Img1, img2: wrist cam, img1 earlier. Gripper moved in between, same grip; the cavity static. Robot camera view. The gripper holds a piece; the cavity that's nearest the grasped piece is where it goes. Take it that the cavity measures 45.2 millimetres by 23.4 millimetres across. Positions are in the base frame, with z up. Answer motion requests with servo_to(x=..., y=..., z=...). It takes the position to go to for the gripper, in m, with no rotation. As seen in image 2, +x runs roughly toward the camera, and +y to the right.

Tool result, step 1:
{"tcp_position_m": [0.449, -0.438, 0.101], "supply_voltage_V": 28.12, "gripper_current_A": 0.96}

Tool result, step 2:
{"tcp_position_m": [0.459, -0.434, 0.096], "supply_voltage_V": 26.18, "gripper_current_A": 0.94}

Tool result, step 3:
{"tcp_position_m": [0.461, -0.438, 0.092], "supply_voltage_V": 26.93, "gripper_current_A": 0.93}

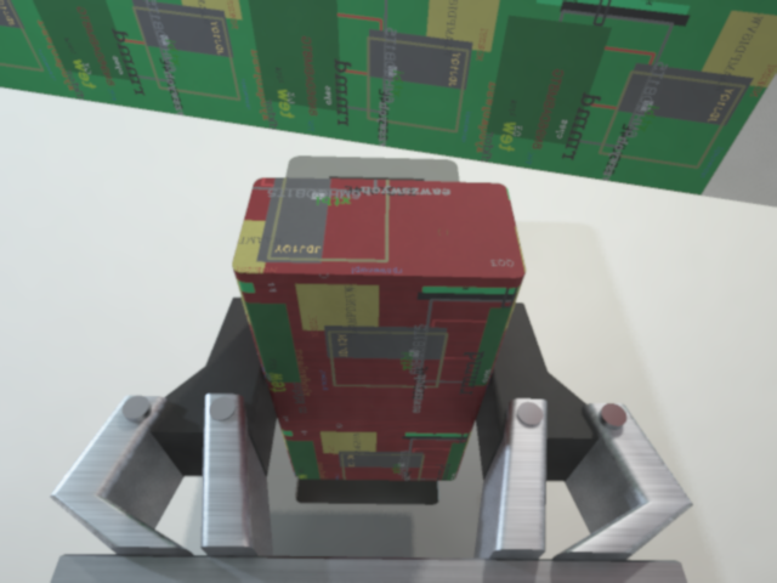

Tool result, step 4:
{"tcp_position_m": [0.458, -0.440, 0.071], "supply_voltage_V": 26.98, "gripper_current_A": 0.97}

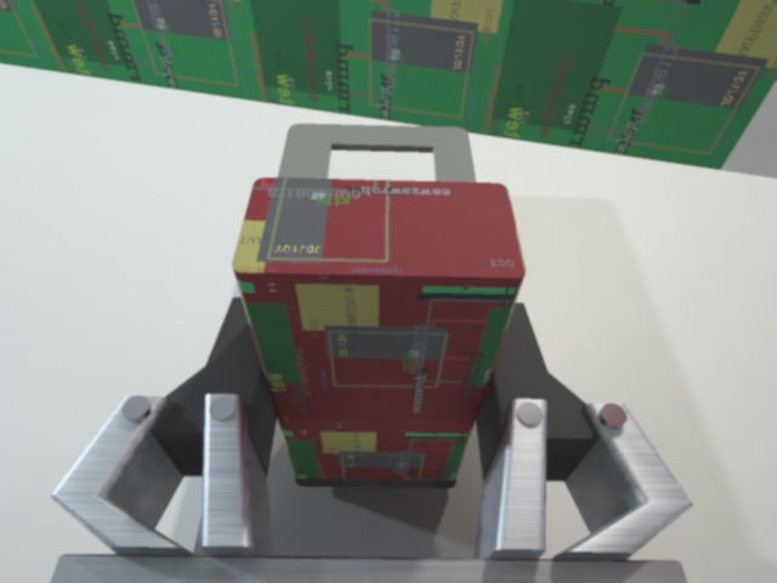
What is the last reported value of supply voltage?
26.98 V
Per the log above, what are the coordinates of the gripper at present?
[0.458, -0.440, 0.071]
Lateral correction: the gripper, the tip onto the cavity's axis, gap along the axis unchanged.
servo_to(x=0.458, y=-0.440, z=0.071)
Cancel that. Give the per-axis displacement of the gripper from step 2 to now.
[-0.001, -0.006, -0.025]
